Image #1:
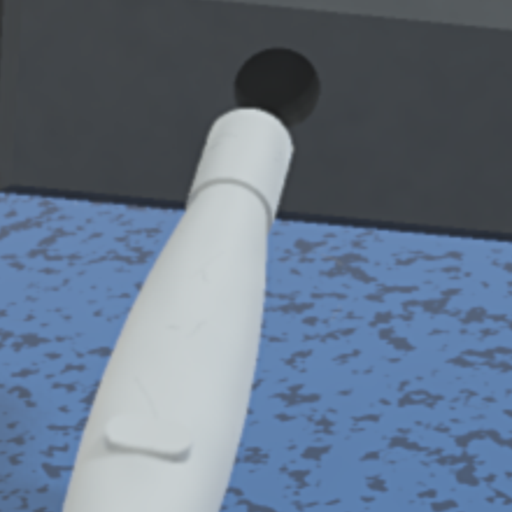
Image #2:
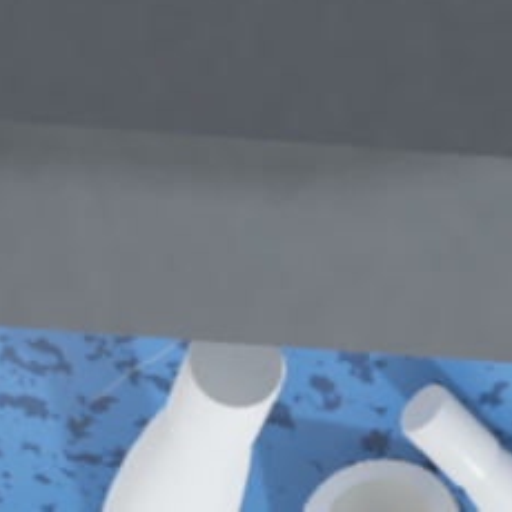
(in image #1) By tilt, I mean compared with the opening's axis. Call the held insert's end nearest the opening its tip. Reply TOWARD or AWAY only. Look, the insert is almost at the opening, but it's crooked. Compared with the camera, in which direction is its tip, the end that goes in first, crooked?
TOWARD
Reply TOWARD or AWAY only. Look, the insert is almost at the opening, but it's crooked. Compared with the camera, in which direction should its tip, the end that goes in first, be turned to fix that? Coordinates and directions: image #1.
AWAY
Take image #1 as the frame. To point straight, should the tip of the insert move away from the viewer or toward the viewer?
away
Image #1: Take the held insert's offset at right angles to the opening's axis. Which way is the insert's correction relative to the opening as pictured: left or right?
Right
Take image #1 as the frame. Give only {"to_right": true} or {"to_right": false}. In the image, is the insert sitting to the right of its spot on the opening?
{"to_right": false}
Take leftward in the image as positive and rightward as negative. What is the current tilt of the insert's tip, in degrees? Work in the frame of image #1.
-12°
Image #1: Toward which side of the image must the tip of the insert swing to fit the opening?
Left
